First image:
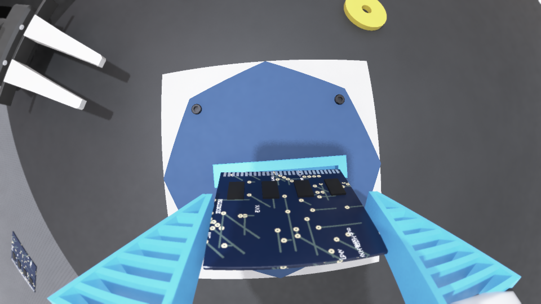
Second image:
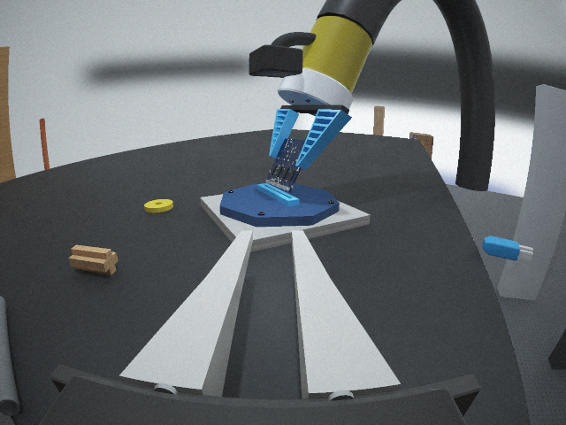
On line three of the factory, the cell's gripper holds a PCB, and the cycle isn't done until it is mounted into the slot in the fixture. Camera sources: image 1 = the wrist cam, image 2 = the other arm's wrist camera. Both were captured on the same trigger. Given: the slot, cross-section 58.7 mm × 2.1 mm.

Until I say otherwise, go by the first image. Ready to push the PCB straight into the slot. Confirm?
No. Tilt the PCB's back end 4° left and 28° up in the image, pivoting on its leading end. Turn it 4° counterclockwise, as seen from its back end. Then slide it straight in.
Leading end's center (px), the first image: [282, 172]
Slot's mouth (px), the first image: [281, 171]
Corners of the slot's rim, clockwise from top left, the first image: [223, 173], [337, 165], [337, 169], [224, 177]
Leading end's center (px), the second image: [276, 187]
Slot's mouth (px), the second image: [276, 190]
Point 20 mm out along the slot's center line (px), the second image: [276, 171]
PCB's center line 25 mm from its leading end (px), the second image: [286, 164]
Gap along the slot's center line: 4.1 mm
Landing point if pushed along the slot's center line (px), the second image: [276, 190]
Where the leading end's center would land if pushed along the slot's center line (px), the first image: [281, 171]
